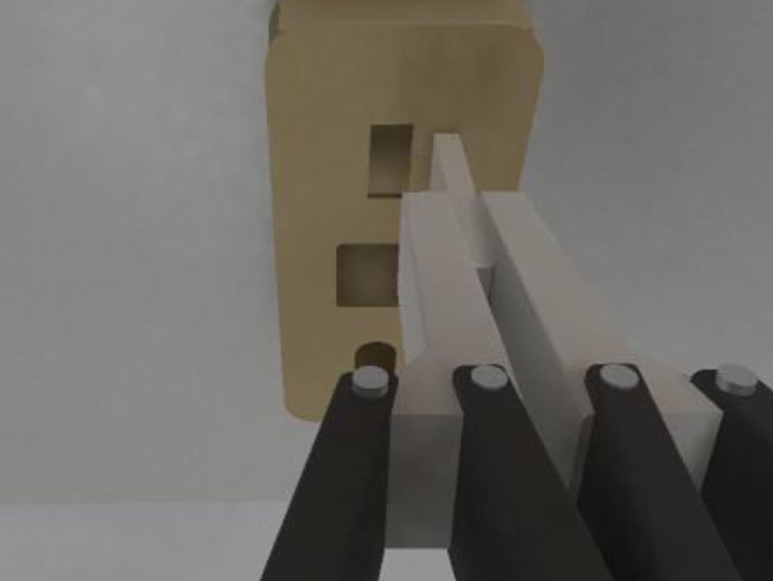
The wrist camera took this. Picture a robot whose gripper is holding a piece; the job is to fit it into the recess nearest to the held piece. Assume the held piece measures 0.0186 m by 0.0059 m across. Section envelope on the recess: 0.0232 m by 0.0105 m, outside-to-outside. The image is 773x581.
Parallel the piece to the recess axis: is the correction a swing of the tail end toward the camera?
no
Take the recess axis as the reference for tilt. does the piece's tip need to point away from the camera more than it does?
no
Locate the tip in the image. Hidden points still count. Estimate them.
(442, 165)
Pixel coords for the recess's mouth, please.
(389, 162)
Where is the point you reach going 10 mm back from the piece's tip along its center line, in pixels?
(447, 186)
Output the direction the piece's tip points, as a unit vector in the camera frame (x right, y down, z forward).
[0.02, -0.53, 0.85]
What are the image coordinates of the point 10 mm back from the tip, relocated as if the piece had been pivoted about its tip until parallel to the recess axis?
(448, 191)
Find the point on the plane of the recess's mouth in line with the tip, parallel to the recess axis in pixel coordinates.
(442, 162)
